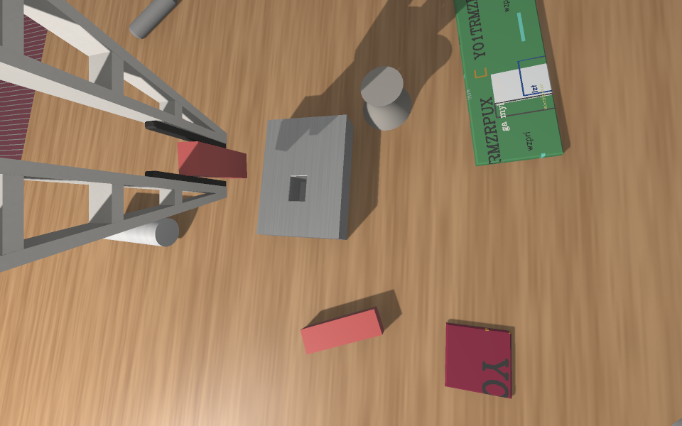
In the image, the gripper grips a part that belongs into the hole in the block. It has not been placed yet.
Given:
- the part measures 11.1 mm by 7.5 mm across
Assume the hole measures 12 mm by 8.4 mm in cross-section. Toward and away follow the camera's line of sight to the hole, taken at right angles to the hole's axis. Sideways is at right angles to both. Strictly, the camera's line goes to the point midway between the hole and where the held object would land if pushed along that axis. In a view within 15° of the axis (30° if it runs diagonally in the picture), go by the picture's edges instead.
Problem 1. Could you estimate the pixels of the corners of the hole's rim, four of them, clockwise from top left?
[290, 176], [306, 176], [304, 201], [288, 200]
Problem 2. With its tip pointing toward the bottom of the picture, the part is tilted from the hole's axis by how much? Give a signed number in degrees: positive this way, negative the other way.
-7
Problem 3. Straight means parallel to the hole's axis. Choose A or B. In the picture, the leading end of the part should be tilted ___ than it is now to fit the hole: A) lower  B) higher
A
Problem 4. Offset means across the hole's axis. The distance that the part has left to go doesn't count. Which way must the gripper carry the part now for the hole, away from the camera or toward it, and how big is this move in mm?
Toward the camera, 24.2 mm.
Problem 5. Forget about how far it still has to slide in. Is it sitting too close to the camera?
No
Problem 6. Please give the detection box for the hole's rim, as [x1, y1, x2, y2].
[288, 176, 306, 201]
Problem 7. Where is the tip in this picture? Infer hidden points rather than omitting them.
[239, 166]
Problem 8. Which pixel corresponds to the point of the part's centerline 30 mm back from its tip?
[200, 160]
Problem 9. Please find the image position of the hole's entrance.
[297, 188]
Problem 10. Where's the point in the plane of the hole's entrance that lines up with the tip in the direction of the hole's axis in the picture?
[256, 174]
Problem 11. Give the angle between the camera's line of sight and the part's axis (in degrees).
26°
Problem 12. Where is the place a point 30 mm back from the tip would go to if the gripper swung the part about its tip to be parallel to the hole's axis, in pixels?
[188, 142]
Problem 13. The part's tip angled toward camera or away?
away
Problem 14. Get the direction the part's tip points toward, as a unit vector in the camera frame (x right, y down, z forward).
[0.13, -0.08, 0.99]
